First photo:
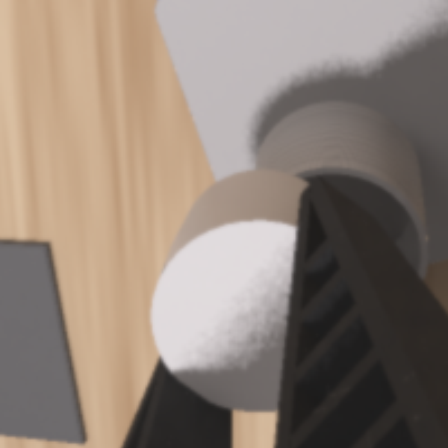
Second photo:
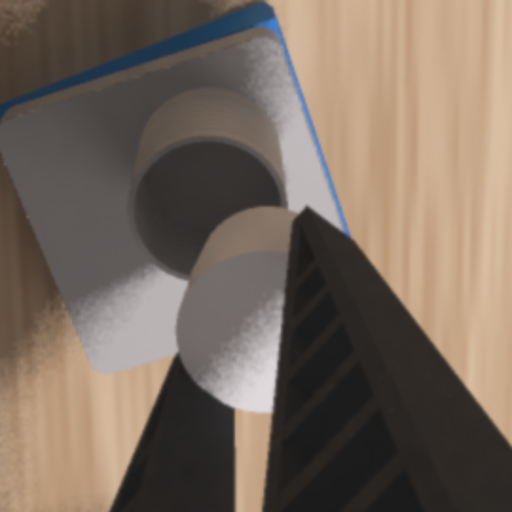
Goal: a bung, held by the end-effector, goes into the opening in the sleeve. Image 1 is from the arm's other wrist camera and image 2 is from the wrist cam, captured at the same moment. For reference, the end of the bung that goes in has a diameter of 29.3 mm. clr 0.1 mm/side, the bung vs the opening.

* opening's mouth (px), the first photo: [334, 253]
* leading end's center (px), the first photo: [262, 243]
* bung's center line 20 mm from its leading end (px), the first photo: [259, 308]
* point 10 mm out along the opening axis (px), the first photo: [333, 283]
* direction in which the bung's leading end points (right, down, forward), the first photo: [0.02, -0.26, 0.97]
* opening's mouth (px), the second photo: [207, 210]
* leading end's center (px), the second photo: [268, 269]
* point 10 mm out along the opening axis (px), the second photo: [207, 233]
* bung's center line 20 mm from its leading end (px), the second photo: [266, 324]
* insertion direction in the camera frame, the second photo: [-0.03, -0.26, 0.97]
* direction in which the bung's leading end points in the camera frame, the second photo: [0.02, -0.26, 0.97]
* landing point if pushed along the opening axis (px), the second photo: [266, 243]
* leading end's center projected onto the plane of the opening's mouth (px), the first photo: [266, 212]

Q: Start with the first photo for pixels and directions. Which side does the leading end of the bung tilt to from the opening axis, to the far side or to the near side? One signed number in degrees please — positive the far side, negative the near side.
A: 0

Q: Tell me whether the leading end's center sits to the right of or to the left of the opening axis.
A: left

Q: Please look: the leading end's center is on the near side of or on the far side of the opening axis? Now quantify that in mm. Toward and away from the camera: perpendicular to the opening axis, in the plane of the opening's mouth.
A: near side, 6.3 mm

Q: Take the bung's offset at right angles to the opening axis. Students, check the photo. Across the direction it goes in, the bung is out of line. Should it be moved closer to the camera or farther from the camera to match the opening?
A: Farther

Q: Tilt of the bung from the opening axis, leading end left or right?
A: left

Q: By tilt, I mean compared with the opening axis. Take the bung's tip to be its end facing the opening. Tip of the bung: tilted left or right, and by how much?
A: Left by 3°
